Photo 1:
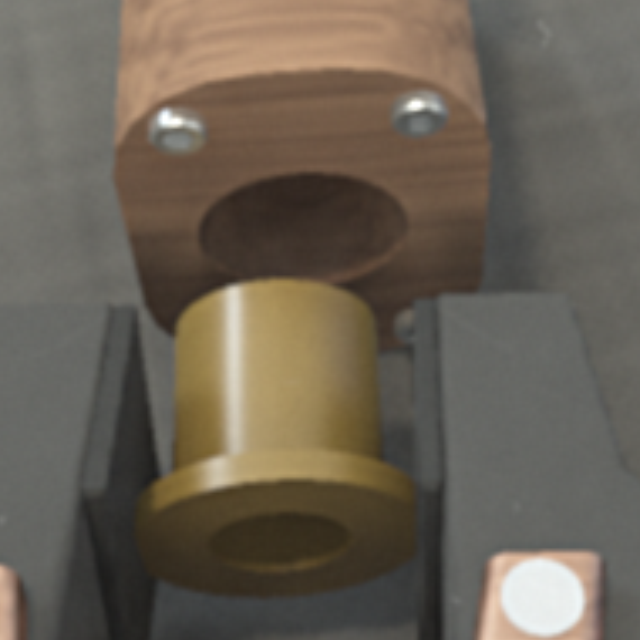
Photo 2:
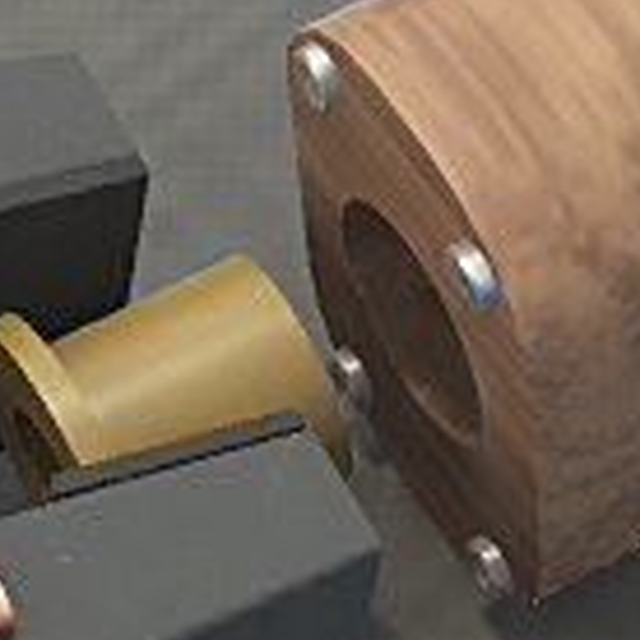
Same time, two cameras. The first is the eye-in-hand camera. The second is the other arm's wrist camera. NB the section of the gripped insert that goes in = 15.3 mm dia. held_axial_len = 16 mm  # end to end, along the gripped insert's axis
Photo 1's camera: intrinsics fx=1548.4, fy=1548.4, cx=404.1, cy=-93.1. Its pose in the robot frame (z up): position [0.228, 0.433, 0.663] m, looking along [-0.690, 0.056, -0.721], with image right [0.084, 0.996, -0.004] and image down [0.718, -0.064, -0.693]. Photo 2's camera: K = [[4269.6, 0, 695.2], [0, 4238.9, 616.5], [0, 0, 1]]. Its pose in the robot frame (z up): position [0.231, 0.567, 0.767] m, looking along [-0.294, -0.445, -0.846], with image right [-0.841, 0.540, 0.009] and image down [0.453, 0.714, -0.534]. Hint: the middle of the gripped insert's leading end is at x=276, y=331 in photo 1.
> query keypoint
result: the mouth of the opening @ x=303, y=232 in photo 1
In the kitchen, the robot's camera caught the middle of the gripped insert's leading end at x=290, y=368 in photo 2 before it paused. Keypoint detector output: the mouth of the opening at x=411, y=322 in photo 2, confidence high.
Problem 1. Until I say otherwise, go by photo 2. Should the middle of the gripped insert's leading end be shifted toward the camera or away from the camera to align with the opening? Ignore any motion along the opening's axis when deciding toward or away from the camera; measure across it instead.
toward
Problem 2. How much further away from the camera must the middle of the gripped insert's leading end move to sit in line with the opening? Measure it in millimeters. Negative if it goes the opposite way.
-3.3
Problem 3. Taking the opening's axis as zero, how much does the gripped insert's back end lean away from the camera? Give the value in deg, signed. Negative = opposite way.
0
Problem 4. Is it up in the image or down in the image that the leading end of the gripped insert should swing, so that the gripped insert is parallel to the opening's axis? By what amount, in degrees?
up, 1 deg
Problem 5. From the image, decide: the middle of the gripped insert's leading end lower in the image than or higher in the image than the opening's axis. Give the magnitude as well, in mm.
higher, 0.8 mm
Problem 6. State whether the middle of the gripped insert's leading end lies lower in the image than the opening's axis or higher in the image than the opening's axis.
higher
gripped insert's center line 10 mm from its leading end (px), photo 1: x=278, y=457
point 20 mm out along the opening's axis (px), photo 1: x=314, y=478
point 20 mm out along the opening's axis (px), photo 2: x=120, y=467
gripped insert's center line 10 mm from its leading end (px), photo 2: x=144, y=438
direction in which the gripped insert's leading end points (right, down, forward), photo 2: [0.85, -0.44, 0.29]
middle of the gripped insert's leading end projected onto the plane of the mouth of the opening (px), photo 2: x=392, y=317
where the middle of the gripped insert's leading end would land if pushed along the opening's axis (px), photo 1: x=274, y=250
